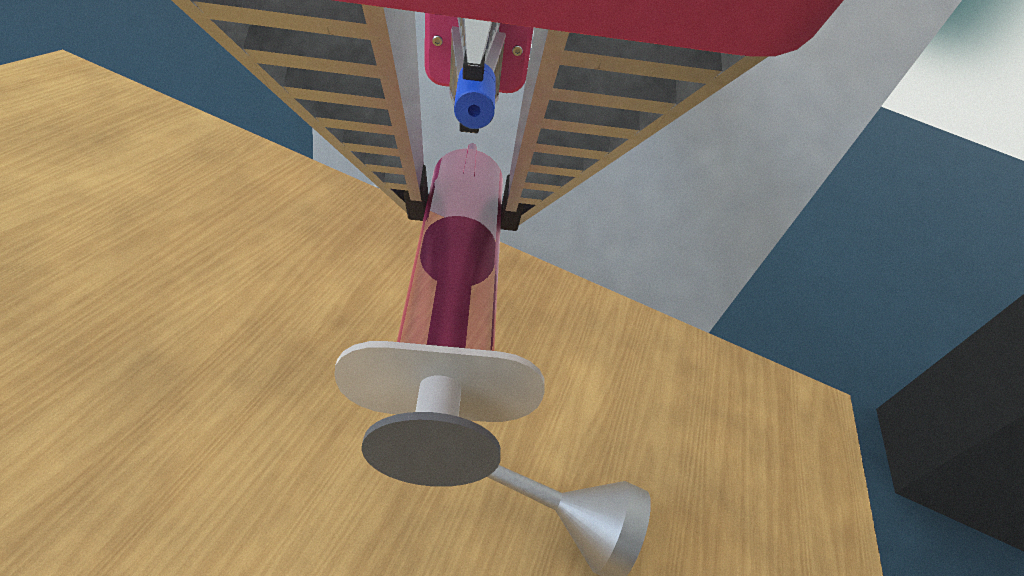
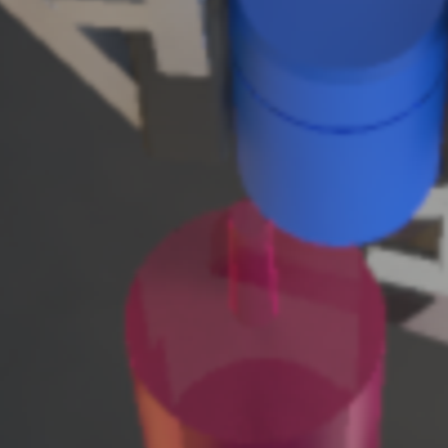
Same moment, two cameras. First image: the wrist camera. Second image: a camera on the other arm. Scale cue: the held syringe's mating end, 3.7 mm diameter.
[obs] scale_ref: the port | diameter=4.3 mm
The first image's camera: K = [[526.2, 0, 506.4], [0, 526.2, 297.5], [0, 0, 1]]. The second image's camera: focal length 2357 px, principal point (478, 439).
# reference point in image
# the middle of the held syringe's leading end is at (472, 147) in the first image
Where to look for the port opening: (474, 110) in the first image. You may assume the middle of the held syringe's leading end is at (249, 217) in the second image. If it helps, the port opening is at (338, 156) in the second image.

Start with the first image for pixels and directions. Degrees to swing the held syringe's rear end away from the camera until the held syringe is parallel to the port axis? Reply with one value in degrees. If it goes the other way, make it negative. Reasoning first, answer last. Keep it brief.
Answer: If it were straight, the held syringe would be seen about 30° from end-on
It's seen about 30° from end-on
Its rear end leans 30 - 30 = 0°
Answer: 0
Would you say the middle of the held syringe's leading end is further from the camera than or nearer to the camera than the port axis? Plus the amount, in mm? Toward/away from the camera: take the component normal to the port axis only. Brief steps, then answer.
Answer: The first image: leading end at (472, 147), port at (474, 110)
The second image: leading end at (249, 217), port at (338, 156)
Let g be the gap along the axis, d the offset away from the first image's camera, and s the offset to the right in the first image
s ≈ 0.5 mm
In the first image it looks 11.2 mm out along the axis: 0.45 g + 0.89 d = 11.2
In the second image it looks -6.4 mm across the axis (right is positive): -1.0 d + 0.05 s = -6.4
Solving: g = 12.2 mm, d = 6.4 mm
Answer: 6.4 mm further
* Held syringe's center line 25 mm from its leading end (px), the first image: (466, 191)
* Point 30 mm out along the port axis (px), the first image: (469, 159)
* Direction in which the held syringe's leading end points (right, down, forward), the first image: [0.02, -0.72, 0.70]
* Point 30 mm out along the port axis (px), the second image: (334, 321)
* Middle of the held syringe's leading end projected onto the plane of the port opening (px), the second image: (244, 143)
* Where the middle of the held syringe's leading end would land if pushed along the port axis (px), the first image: (474, 128)
